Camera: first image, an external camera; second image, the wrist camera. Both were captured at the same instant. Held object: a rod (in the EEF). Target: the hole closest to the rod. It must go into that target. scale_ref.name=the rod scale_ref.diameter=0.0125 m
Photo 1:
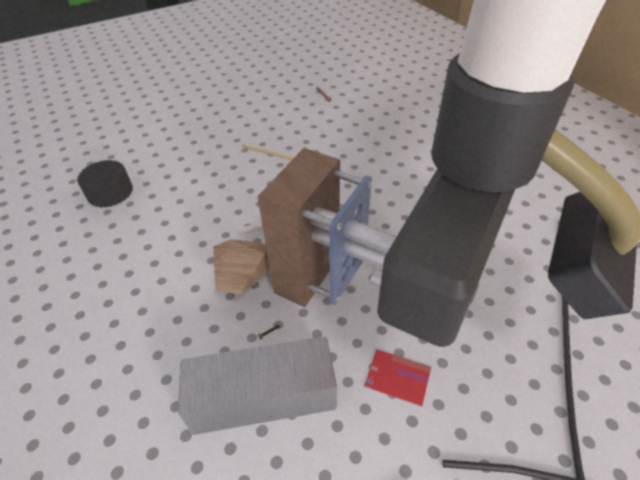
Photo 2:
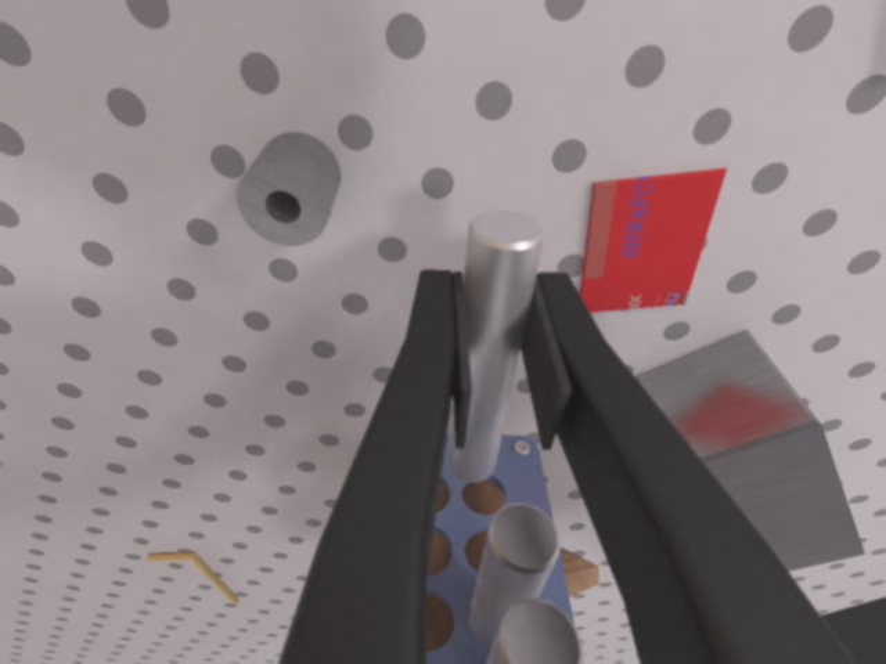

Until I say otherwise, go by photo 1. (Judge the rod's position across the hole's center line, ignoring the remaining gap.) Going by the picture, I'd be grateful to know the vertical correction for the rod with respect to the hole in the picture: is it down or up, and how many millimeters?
Down, 5.3 mm
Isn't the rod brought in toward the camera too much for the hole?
No
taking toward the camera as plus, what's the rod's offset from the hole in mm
-1.7 mm
